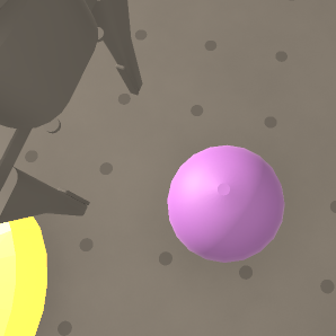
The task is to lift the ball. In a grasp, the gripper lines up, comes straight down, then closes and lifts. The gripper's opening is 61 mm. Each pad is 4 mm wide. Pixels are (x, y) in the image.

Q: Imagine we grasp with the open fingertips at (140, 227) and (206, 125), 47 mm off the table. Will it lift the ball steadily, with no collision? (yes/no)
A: no
